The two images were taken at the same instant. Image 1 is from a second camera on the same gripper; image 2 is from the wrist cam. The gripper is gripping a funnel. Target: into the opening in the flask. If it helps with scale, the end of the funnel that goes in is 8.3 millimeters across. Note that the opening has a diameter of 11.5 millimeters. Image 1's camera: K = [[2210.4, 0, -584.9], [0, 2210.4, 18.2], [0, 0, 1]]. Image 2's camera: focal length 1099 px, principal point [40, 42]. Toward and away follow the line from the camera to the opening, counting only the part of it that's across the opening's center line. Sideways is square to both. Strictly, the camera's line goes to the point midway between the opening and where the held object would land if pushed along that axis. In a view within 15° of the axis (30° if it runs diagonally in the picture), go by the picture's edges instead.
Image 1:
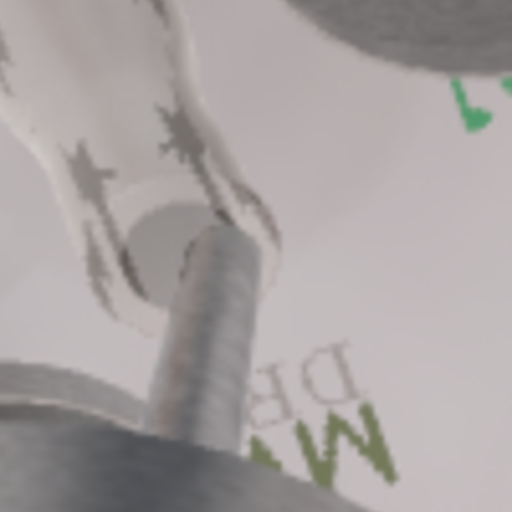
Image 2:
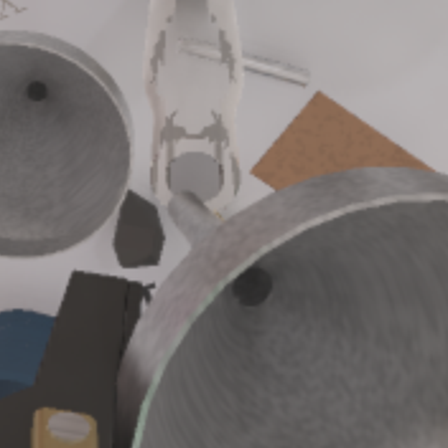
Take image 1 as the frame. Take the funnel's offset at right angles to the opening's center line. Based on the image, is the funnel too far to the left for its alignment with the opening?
No

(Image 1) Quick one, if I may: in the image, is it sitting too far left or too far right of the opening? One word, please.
right

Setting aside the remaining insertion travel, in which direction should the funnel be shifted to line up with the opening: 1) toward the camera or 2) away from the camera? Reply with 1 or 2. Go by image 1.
2

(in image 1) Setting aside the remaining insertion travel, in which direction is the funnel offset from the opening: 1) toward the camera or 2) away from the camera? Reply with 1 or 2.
1

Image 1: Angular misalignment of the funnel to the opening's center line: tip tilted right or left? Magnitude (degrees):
right, 17.7 degrees

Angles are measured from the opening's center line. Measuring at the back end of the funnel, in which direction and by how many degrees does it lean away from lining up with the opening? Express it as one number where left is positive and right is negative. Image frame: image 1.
+17.7°

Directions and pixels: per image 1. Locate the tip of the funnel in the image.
[224, 257]

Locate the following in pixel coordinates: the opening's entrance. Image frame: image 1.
[183, 257]

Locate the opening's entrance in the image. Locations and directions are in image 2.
[194, 178]

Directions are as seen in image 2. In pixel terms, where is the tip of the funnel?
[183, 207]

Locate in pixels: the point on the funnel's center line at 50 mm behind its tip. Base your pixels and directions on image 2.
[281, 320]

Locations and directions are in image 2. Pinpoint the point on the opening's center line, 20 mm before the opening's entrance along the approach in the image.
[195, 225]

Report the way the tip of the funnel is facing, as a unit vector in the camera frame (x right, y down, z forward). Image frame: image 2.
[-0.16, -0.19, 0.97]

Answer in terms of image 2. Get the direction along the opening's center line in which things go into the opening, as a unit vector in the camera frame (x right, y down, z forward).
[0.12, -0.31, 0.94]

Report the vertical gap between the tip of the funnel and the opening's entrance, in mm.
6.8 mm

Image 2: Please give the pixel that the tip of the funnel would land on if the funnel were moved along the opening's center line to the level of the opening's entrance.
[183, 192]

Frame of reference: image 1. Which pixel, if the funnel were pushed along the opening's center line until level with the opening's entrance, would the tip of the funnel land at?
[209, 227]

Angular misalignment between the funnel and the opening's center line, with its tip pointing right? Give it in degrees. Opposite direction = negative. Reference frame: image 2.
-16.7

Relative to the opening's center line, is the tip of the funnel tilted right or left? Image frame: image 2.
left
